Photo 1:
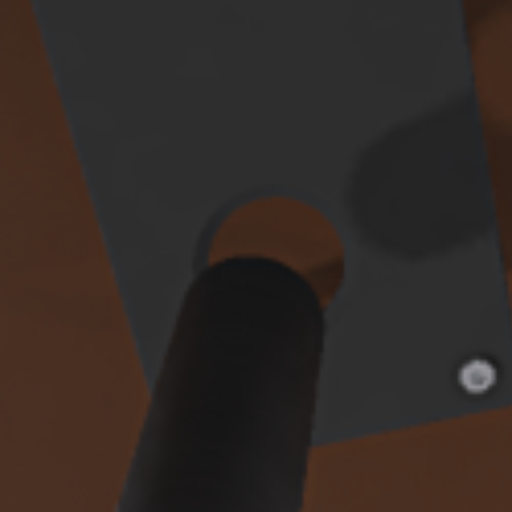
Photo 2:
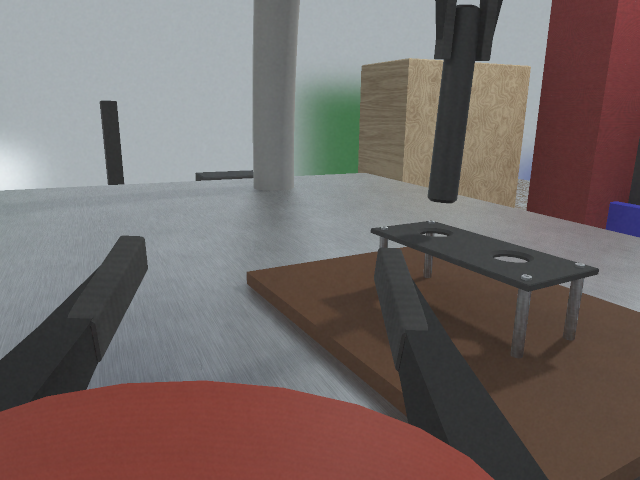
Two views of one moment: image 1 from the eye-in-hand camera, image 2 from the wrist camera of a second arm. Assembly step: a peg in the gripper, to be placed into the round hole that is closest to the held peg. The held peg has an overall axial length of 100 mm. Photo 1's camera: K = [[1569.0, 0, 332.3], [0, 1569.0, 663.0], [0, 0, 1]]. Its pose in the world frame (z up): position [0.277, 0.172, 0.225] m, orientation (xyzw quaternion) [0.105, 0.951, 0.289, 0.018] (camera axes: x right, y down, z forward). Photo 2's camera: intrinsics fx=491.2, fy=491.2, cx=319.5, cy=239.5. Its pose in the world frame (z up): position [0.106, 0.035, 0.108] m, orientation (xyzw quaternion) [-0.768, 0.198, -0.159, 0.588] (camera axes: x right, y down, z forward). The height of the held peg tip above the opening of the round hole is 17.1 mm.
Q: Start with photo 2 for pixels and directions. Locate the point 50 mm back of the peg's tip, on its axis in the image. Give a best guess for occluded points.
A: (453, 107)
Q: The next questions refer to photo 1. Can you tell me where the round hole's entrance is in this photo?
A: (277, 268)
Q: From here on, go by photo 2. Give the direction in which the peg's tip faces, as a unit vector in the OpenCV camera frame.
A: [-0.07, 0.98, 0.20]
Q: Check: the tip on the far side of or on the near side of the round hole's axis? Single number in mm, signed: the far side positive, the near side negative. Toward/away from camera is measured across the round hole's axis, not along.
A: 1
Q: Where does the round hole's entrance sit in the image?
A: (435, 232)
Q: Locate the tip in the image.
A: (441, 201)
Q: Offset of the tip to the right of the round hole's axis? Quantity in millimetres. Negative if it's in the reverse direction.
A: 2
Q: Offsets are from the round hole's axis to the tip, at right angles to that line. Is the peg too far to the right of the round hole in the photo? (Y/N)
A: Y
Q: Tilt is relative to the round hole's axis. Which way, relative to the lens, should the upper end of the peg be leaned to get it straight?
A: Toward the lens
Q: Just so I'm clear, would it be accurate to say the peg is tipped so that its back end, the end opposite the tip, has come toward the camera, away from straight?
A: No
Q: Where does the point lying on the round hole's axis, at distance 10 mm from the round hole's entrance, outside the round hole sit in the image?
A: (436, 214)
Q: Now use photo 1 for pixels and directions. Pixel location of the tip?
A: (253, 318)
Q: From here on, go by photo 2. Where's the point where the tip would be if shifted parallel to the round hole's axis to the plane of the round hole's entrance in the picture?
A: (439, 232)
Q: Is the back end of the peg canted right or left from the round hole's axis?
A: right
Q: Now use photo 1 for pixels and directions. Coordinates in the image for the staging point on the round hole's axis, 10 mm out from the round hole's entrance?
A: (276, 299)
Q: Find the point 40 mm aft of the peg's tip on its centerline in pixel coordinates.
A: (212, 501)
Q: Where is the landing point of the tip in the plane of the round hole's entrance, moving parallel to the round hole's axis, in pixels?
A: (255, 265)
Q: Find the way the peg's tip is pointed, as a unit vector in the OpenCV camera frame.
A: [0.05, -0.59, 0.81]
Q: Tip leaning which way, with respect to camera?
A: Toward the camera.
